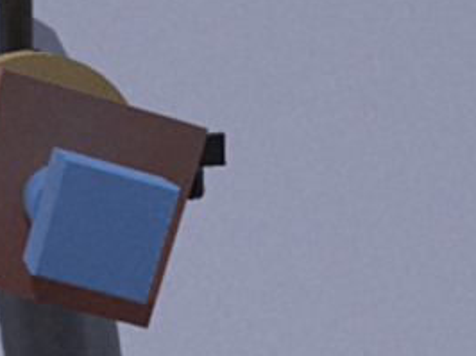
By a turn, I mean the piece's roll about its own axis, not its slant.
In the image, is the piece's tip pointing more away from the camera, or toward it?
toward
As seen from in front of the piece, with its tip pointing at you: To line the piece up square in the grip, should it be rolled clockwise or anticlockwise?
anticlockwise
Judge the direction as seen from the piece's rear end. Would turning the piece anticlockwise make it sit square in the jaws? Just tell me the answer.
no
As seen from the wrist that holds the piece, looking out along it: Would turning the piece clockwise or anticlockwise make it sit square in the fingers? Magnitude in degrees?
clockwise, 20°
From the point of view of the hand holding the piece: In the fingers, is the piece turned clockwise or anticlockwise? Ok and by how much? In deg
anticlockwise, 20°
